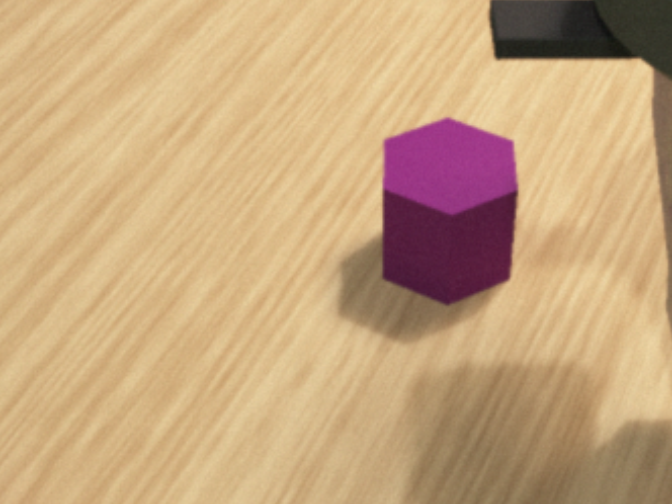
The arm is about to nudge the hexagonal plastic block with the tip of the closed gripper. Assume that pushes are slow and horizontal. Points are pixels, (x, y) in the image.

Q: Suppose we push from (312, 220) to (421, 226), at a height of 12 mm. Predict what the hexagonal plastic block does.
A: It slides along with almost no turn.
